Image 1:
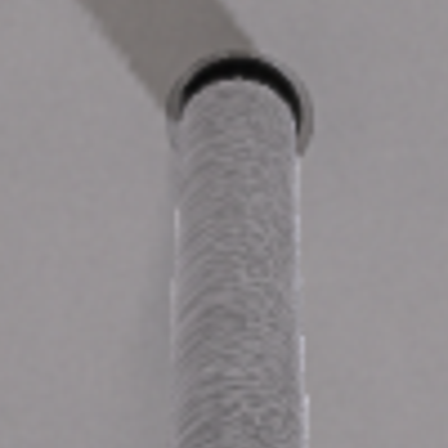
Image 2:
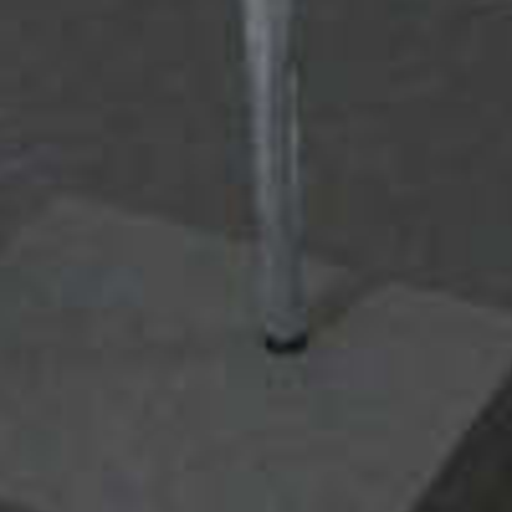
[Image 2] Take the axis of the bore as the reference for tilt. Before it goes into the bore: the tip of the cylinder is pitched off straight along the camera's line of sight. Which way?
Away from the lens
